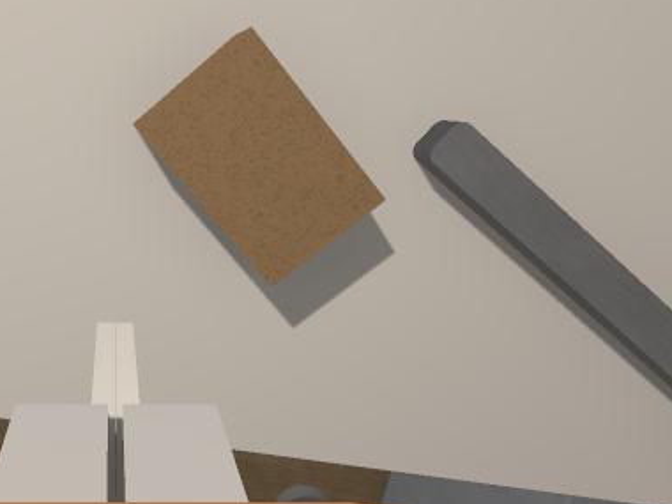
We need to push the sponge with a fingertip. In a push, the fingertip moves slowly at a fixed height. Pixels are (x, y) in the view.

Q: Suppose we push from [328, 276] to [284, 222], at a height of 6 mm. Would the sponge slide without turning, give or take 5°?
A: Yes.
